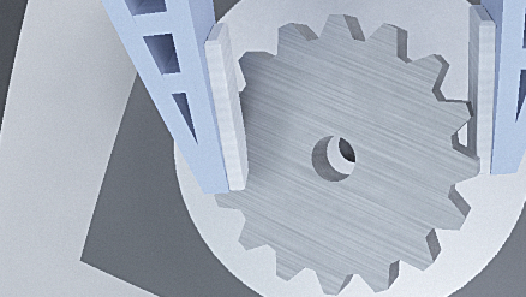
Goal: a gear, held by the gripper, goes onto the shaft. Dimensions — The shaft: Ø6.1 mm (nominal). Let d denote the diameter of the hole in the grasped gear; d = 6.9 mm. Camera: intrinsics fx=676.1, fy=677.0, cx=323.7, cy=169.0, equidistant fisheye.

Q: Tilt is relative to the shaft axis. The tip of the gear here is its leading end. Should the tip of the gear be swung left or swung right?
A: It should be swung left.
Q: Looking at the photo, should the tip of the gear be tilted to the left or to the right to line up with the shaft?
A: To the left.
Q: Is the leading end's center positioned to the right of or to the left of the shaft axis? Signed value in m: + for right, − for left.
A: -0.0009
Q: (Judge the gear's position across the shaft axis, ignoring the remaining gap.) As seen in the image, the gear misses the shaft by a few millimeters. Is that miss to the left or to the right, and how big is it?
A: To the left, 0.9 mm
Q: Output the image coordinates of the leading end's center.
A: [347, 152]
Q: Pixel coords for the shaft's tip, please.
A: [355, 146]
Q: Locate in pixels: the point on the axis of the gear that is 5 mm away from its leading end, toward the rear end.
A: [337, 156]
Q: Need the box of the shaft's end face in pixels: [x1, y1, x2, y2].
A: [346, 136, 365, 155]
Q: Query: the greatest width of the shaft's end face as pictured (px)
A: 19 px
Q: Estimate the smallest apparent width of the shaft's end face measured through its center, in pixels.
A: 19 px
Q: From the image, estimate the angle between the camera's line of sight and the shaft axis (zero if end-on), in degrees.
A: 7°
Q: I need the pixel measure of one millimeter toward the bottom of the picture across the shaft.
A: 5.8
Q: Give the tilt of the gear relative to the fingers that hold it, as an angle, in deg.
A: 67°
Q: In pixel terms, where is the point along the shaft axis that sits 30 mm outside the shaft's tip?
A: [343, 172]
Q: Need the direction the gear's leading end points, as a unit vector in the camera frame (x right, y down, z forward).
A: [0.33, -0.15, 0.93]
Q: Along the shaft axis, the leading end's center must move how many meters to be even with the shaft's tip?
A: Hard to tell from nearly end-on: roughly 0.0020 to 0.0150 m. A look from the side would settle it.
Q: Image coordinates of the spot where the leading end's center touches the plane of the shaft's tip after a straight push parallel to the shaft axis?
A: [350, 146]
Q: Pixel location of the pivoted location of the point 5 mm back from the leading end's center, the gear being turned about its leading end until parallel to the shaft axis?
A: [345, 156]
